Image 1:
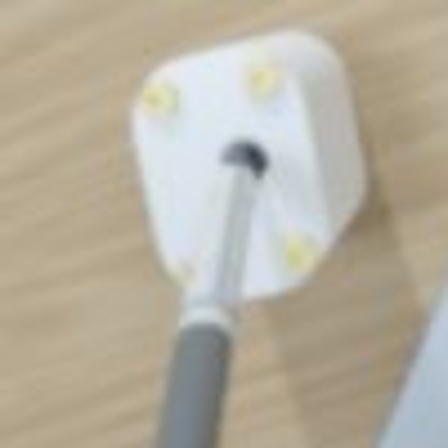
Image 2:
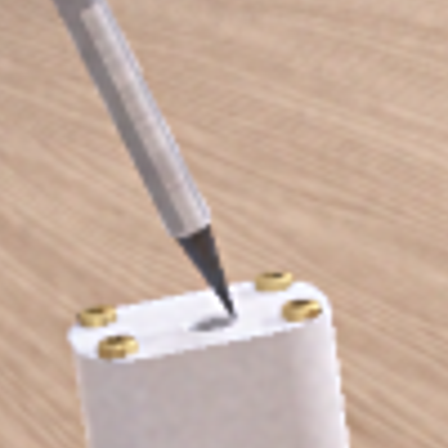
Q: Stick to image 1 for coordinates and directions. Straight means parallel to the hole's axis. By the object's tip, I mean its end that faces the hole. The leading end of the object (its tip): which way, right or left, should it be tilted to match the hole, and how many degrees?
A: Right, 6°

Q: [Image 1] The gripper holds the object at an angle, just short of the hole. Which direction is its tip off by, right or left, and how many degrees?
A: Left, 6 degrees

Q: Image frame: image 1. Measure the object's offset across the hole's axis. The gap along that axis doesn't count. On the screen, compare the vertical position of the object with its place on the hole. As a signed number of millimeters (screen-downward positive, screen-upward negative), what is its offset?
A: -3.6 mm

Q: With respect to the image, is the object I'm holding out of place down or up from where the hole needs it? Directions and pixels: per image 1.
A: up

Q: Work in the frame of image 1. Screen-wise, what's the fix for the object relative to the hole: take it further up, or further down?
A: Take it further down on the screen.

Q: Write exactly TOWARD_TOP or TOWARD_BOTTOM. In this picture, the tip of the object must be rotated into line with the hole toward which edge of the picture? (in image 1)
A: TOWARD_BOTTOM

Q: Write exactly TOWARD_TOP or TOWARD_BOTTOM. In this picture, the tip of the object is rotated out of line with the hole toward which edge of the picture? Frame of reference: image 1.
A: TOWARD_TOP
